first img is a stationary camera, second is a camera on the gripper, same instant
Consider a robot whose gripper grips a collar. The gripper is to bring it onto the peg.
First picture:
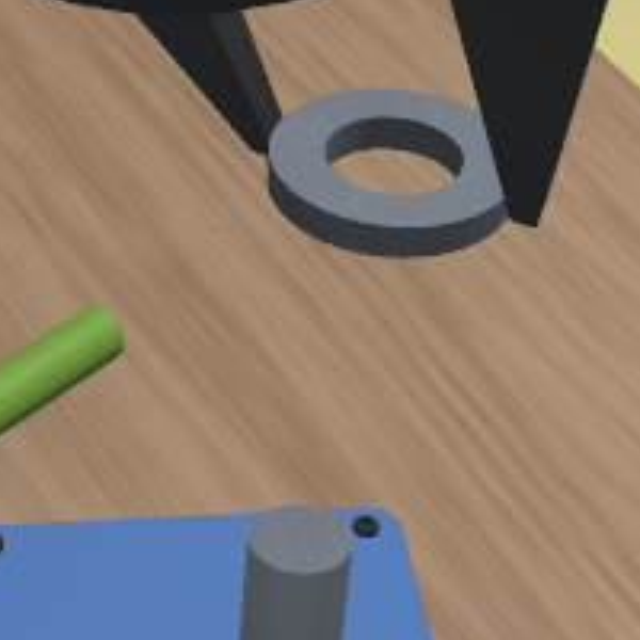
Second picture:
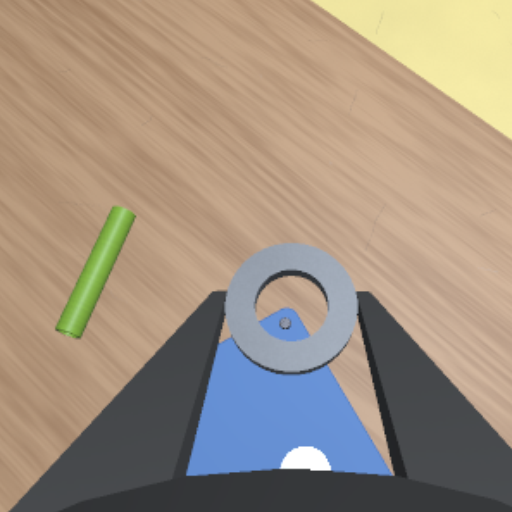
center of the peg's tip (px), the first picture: (300, 538)
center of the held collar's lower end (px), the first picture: (390, 187)
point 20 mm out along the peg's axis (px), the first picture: (313, 413)
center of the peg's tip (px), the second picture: (305, 473)
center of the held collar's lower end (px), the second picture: (291, 310)
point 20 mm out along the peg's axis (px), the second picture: (307, 467)
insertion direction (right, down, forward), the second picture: [-0.02, 0.42, 0.91]
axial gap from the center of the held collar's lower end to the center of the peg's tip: 30.0 mm
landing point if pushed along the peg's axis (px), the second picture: (291, 339)
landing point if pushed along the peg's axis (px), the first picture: (368, 374)
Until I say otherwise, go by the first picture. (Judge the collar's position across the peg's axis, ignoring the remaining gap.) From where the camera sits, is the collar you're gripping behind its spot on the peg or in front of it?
Behind
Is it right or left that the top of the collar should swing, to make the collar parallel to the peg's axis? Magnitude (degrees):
0°
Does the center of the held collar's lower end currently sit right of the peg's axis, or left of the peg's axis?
right
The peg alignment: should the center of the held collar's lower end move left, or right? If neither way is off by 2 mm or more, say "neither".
left
